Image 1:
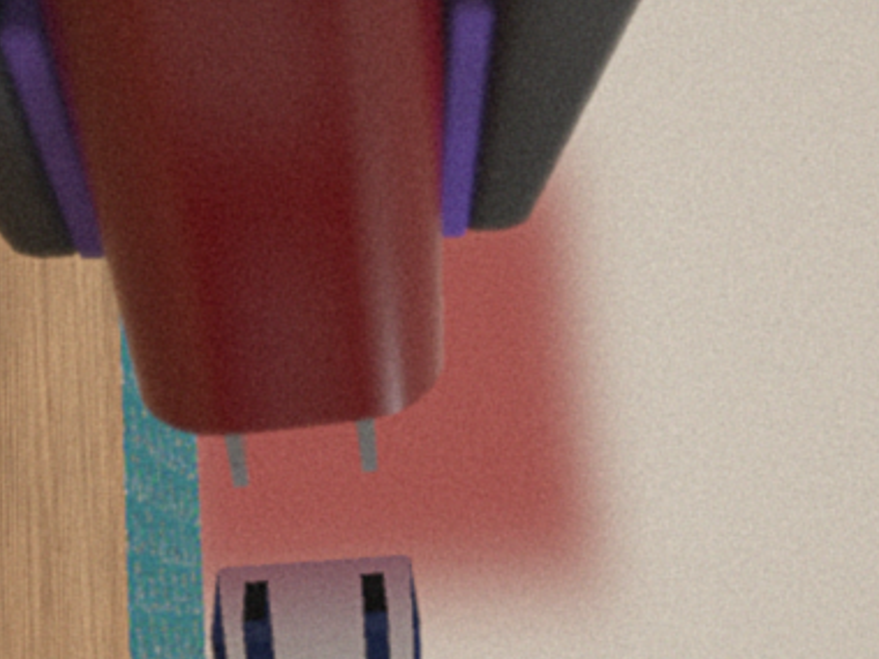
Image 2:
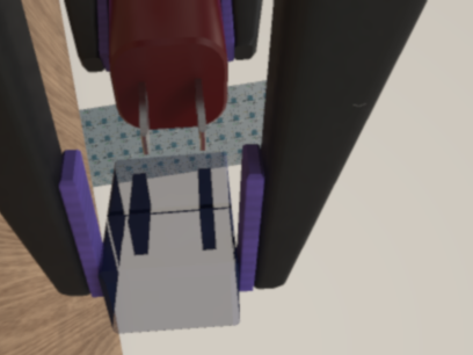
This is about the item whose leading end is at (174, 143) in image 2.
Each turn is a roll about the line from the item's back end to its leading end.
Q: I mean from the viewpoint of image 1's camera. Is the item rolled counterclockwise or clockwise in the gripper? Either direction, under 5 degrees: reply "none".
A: none
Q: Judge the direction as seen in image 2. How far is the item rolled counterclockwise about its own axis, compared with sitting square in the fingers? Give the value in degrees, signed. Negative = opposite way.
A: -3
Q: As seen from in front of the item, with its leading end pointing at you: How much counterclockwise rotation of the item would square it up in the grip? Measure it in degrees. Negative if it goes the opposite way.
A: 3
